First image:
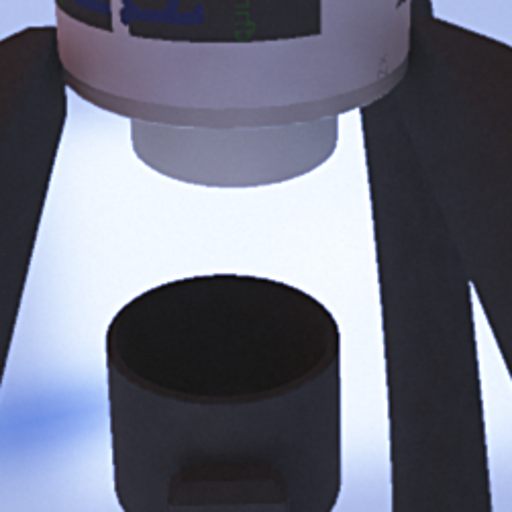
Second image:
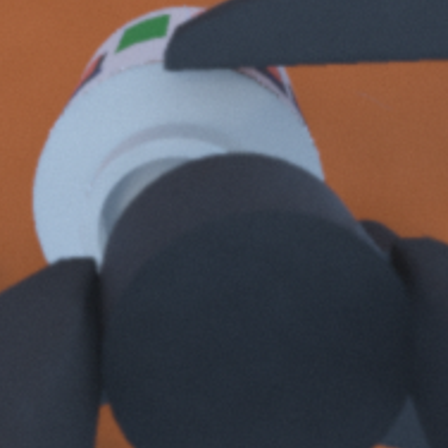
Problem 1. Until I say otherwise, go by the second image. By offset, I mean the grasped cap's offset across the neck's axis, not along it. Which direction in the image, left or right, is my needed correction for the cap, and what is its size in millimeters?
Left, 9.3 mm
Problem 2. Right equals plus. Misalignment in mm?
9.3 mm
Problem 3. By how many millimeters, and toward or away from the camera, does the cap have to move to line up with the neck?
3.8 mm away from the camera.
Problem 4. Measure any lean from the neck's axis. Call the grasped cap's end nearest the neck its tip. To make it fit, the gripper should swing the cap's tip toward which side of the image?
Right
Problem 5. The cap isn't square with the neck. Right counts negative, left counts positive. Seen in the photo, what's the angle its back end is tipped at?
-6.1°
